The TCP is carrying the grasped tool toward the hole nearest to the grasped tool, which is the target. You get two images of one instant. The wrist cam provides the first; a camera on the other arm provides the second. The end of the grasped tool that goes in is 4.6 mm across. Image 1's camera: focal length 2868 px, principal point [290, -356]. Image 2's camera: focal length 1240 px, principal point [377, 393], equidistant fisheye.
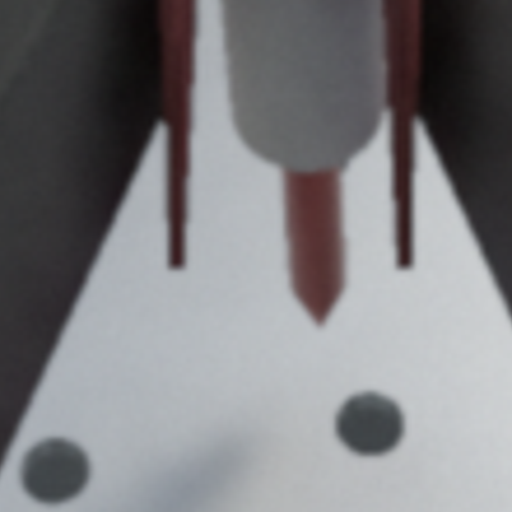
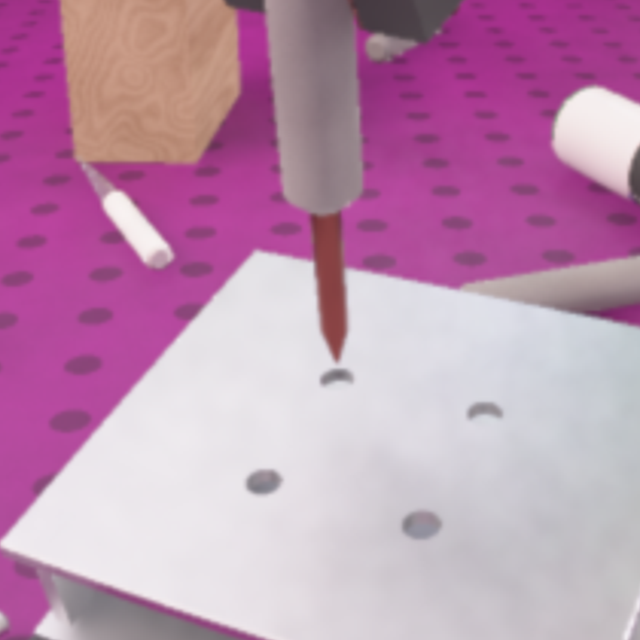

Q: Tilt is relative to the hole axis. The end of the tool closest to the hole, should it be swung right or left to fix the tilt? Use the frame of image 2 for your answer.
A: It should be swung right.

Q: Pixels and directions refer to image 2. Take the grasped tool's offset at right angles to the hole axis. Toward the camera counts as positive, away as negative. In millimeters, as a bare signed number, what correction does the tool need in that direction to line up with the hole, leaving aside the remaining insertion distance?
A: -6
